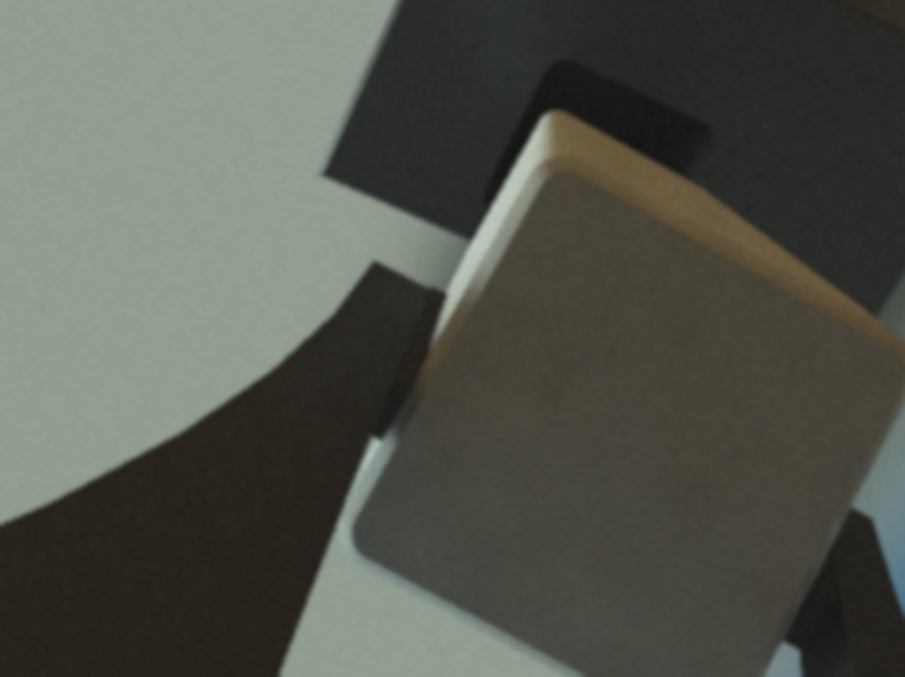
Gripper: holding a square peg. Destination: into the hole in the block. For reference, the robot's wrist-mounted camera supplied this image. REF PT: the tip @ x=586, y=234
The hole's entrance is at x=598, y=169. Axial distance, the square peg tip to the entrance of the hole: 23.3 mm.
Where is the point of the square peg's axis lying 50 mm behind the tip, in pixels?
x=596, y=279
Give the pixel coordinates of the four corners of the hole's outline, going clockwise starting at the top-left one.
x=554, y=52, x=723, y=131, x=640, y=280, x=476, y=207
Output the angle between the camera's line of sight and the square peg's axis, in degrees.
8 deg
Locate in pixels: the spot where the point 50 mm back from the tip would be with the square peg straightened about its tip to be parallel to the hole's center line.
x=569, y=396
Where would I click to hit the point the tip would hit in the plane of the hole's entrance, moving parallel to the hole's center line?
x=592, y=180
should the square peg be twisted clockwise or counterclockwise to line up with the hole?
counterclockwise
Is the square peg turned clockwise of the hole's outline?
Yes.
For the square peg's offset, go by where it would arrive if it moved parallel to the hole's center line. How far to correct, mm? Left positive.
-1 mm
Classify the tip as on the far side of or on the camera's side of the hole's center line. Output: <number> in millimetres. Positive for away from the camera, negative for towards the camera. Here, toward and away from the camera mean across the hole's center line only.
+3
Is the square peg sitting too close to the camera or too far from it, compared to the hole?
Too far
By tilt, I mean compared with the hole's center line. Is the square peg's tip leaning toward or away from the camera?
It's leaning away from the camera.
